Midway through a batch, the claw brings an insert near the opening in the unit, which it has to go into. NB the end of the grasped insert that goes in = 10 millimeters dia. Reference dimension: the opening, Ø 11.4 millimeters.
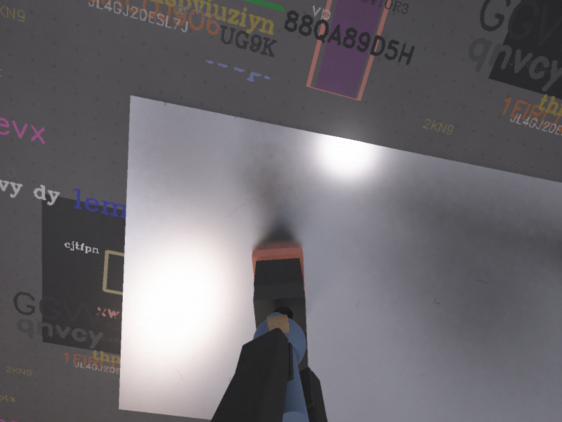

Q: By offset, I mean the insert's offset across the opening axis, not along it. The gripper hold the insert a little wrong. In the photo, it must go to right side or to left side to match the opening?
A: Right side
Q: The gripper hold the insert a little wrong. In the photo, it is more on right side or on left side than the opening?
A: Left side
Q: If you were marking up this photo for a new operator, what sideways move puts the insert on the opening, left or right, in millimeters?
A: Right, 4 mm
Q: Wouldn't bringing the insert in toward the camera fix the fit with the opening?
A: No
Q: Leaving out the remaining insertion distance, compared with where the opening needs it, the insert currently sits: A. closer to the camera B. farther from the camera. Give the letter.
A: A
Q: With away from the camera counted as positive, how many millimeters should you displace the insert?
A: 2 mm
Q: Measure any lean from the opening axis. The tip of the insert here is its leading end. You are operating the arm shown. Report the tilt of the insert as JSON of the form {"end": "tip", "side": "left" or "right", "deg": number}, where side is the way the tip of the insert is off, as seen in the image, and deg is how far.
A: {"end": "tip", "side": "left", "deg": 5}
